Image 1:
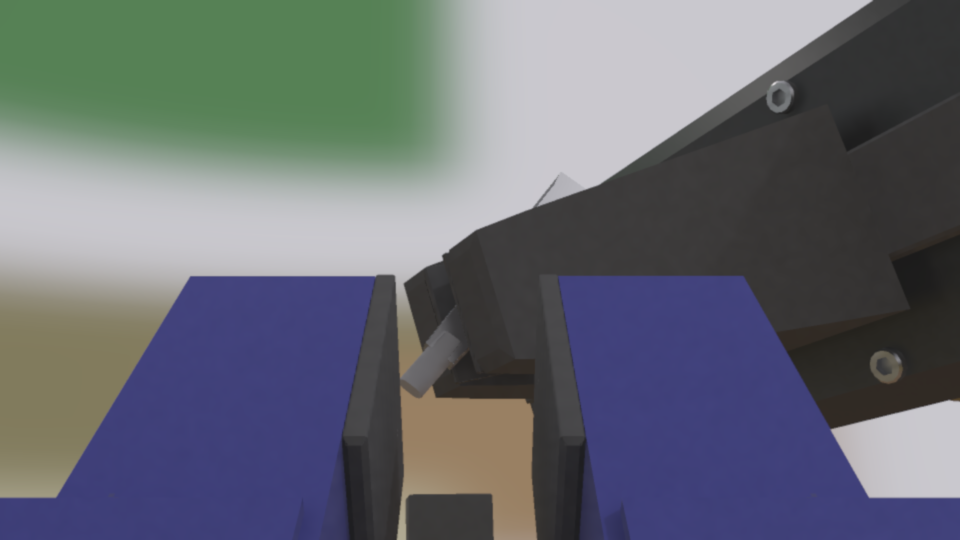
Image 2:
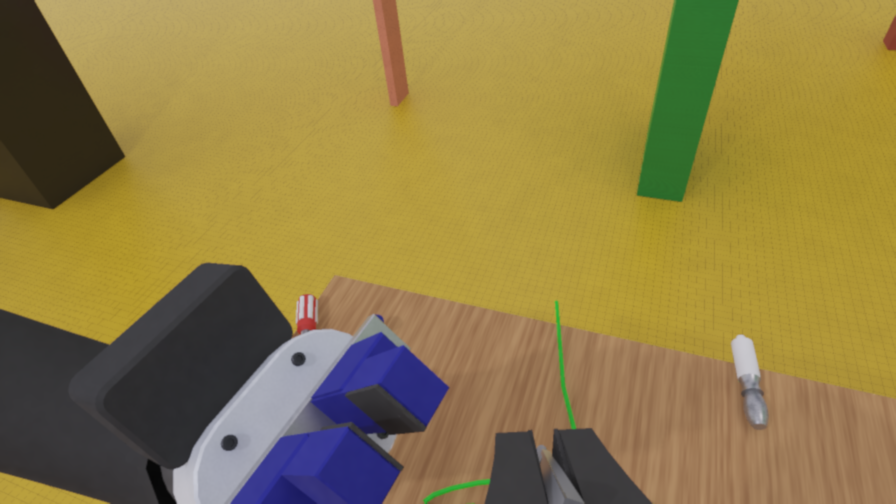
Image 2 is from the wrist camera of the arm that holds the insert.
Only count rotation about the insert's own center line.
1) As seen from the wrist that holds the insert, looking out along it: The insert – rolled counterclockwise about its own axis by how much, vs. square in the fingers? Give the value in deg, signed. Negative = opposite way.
-19
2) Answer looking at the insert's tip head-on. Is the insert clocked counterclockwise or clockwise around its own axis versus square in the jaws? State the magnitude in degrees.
counterclockwise, 19 deg
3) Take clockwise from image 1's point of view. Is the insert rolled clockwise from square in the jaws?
no
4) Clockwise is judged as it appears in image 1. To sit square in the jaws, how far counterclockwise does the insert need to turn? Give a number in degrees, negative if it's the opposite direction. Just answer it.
-19
